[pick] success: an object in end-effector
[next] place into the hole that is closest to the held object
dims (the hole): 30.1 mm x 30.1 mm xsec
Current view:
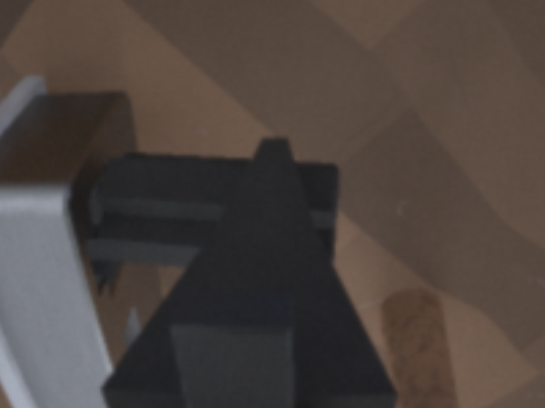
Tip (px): (113, 205)
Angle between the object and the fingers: 84°
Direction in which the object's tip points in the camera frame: [-1.00, -0.06, 0.08]
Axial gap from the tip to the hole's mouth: 2 mm
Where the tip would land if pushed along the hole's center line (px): (104, 205)

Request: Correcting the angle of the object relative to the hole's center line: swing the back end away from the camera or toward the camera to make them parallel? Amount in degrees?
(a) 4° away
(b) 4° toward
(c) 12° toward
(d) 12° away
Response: a

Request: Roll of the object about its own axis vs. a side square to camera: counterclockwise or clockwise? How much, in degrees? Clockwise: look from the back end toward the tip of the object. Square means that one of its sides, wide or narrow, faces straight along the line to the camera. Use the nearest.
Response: Clockwise, 31°

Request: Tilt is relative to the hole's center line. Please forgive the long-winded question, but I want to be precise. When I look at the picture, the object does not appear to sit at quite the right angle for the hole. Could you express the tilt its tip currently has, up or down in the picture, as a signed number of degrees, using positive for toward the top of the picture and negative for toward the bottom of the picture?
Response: +4°

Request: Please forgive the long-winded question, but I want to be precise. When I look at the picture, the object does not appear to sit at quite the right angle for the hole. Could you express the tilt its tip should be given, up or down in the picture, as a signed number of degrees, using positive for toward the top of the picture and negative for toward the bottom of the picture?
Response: -4°

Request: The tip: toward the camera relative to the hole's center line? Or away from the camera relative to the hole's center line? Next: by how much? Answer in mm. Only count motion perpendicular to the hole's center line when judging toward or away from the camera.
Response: Hard to tell from this view: probably between 10 mm toward and 1 mm away. I'd look again from closer, or from another side.

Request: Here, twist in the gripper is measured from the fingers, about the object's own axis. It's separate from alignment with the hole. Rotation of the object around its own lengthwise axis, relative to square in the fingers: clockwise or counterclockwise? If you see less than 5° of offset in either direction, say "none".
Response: Counterclockwise

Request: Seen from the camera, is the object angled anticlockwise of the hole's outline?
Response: Yes
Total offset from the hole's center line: 8 mm
